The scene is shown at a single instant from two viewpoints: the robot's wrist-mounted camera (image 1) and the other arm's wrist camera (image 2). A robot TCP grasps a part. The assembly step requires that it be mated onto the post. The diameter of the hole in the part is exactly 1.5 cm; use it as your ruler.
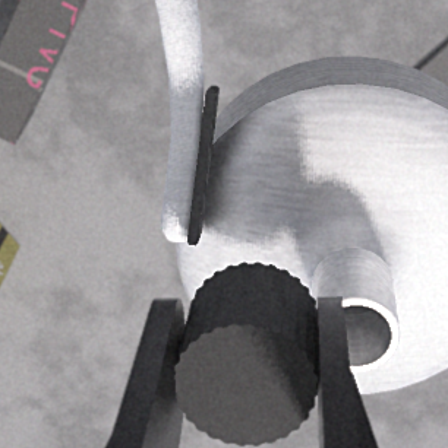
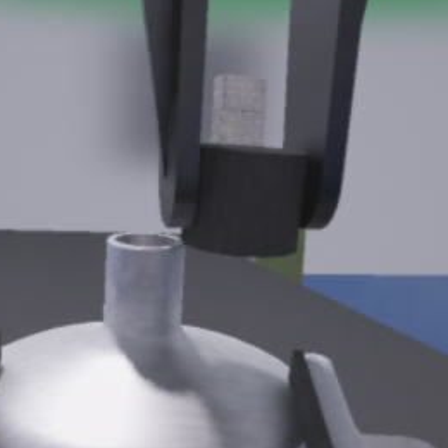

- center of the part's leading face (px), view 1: (254, 319)
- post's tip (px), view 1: (356, 336)
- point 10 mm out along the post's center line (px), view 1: (358, 375)
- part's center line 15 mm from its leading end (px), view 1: (246, 379)
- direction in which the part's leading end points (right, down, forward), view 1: [0.04, -0.33, 0.94]
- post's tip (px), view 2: (146, 240)
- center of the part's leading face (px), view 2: (238, 244)
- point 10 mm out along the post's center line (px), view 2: (149, 182)
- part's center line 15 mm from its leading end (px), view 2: (246, 157)
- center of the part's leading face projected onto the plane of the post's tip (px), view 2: (238, 245)
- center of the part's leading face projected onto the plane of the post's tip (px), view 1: (254, 318)
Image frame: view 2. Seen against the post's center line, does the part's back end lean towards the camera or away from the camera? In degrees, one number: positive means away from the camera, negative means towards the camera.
0
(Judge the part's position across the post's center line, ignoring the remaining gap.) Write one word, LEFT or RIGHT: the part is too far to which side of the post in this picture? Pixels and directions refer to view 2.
RIGHT
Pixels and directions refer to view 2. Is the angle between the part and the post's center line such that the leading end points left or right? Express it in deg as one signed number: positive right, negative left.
-1
